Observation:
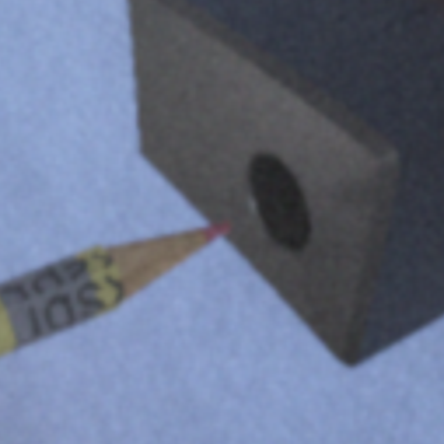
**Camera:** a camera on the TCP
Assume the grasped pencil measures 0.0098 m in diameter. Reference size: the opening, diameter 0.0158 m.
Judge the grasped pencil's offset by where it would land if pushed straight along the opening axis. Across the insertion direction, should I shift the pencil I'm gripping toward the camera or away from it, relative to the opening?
I should shift it away from the camera.
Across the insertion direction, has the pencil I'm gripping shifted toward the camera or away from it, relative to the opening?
It has shifted toward the camera.
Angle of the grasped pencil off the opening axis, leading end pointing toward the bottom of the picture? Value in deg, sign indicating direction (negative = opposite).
0
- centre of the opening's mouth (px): (277, 204)
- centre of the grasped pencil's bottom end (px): (229, 225)
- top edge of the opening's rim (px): (257, 156)
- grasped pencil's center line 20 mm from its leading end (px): (114, 274)
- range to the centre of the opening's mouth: 14.0 cm
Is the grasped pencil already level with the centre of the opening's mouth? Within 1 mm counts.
no
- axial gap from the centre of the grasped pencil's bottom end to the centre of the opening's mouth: 11.4 mm
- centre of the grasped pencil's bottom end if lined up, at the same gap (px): (219, 229)
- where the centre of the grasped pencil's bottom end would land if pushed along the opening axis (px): (288, 199)
